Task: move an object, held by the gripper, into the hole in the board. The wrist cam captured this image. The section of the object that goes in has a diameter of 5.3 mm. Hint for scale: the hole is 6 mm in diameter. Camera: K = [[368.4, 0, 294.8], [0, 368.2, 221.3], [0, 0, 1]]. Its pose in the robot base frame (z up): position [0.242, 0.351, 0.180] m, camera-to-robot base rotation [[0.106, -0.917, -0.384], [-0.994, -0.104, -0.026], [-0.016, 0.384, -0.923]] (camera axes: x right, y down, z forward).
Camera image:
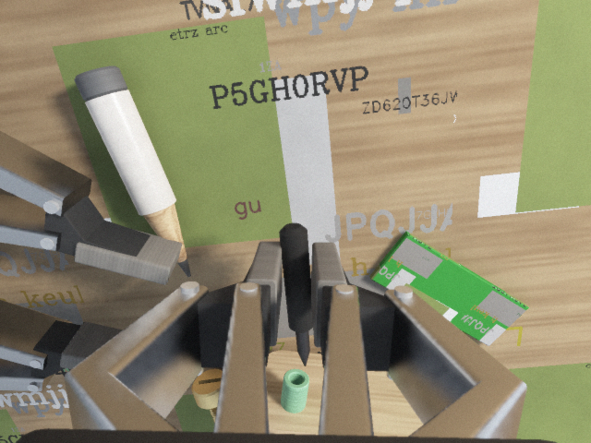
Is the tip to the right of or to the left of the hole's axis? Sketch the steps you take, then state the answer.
Tip at (305, 365), hole at (296, 378)
Gap along the axis ≈ 7.3 mm
Pushed straight in, it lands at (303, 379)
Its miss has a component of 6.5 px to the right
Scale that way ≈ 2.39 px/mm
Offset = 6.5 / 2.39 = 2.7 mm
Answer: Right

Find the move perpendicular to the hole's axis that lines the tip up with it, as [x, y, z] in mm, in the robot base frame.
[0.0, 2.7, -0.2]

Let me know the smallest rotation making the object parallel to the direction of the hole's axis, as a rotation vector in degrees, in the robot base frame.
[0, -2, -11]

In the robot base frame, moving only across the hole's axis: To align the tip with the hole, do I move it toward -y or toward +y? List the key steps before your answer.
Move to the right ≈ -2.7 mm, along [0.00, -0.99, 0.11]
Move further from the camera ≈ -0.1 mm, along [0.00, -0.11, -0.99]
y: -2.7 × -0.99 + -0.1 × -0.11 = 2.7 mm
Answer: +y

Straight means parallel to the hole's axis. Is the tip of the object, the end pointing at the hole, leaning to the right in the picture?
Yes

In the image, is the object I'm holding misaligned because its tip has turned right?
Yes

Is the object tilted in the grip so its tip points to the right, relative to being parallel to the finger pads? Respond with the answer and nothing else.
Yes

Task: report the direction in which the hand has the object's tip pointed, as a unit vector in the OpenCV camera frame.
[0.08, 0.93, 0.35]
